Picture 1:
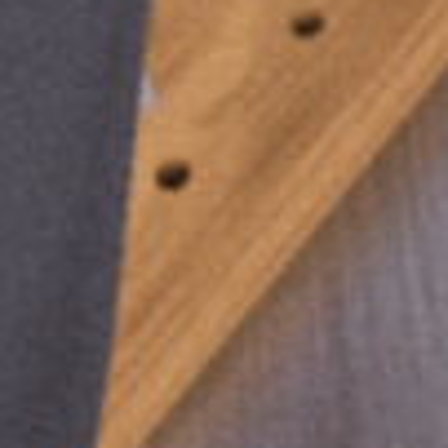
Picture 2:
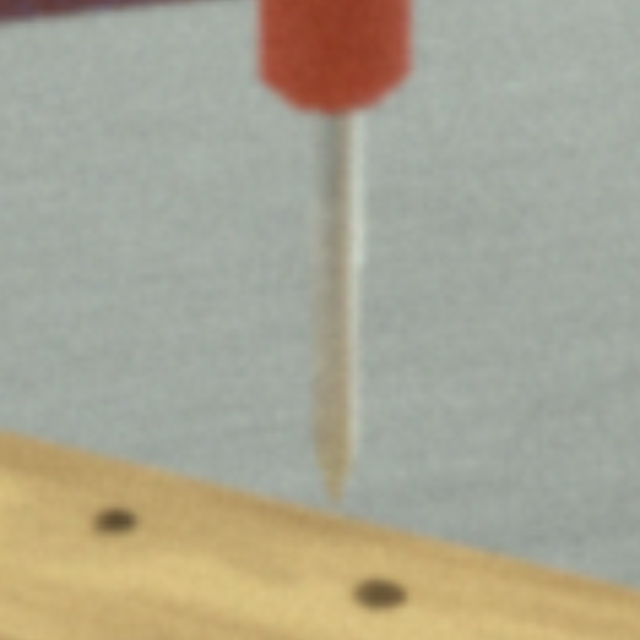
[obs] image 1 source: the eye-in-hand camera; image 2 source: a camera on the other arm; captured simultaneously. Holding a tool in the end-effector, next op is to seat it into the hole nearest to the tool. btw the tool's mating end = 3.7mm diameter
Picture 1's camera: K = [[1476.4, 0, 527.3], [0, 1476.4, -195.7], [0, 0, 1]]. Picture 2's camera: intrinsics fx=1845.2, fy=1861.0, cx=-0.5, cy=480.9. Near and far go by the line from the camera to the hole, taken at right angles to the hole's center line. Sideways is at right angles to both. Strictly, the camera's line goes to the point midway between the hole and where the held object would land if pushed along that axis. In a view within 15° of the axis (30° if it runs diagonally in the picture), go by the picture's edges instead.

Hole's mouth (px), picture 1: (172,173)
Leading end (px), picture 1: (153,116)
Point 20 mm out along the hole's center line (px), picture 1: (140,109)
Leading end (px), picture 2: (335,504)
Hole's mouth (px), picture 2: (378,594)
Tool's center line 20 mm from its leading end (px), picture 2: (334,276)
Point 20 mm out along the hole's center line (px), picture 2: (380,379)
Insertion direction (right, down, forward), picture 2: [0.08, 0.89, 0.45]
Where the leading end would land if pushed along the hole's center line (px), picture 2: (335,604)
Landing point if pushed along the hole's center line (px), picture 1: (168,146)
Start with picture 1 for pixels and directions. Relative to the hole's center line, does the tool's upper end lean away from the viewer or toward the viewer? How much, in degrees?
Hard to tell from this view: somewhere between 24° toward and 10° away. I'd look again from closer, or from another side.
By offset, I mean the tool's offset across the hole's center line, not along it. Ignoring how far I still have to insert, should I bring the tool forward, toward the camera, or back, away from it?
I should bring it forward.
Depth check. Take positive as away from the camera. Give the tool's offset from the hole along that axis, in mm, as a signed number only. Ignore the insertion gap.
+4
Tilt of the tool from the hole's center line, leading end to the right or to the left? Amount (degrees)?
Can't tell exactly from this view: probably between 24° left and 10° right. I'd look again from closer, or from another side.
